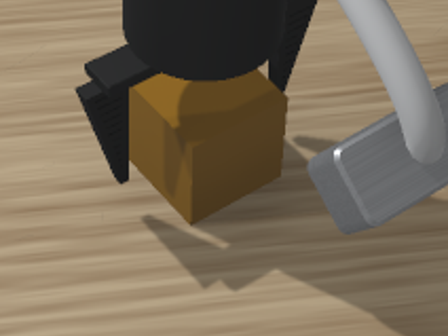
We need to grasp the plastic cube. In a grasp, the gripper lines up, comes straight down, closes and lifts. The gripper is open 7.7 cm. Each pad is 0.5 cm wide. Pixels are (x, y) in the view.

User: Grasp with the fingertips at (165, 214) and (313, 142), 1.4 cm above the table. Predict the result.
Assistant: It's held firmly, and lifts cleanly.
